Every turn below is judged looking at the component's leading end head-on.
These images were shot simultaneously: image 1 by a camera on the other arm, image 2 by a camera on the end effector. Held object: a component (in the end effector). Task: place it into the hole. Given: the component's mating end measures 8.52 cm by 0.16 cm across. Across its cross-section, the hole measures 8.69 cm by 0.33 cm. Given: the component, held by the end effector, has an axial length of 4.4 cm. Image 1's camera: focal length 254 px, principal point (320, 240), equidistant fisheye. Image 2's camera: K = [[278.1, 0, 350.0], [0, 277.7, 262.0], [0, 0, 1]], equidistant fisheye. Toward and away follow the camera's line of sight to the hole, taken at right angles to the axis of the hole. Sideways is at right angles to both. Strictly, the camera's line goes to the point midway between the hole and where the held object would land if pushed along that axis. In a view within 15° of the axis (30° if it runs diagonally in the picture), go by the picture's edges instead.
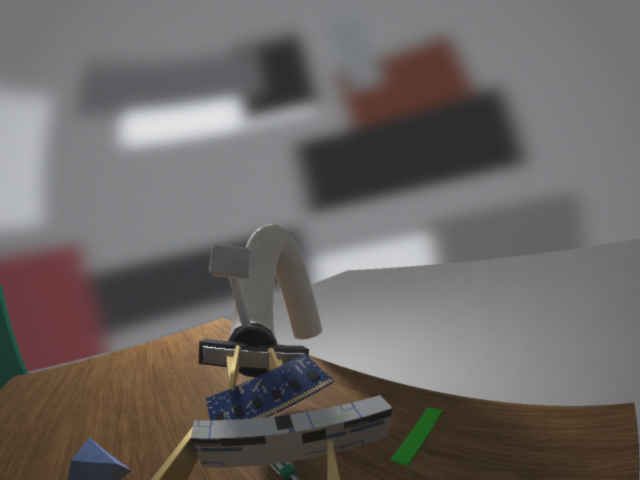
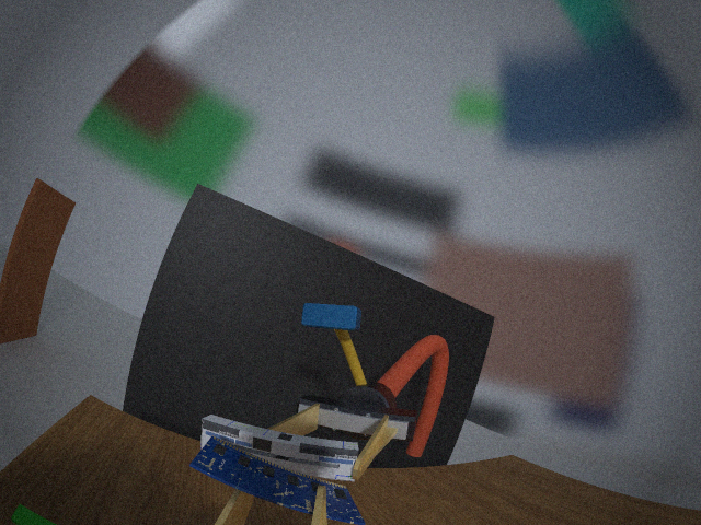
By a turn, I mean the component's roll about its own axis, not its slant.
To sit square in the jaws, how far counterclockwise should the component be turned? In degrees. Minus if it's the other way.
-25

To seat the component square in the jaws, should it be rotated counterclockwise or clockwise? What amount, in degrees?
clockwise, 25°
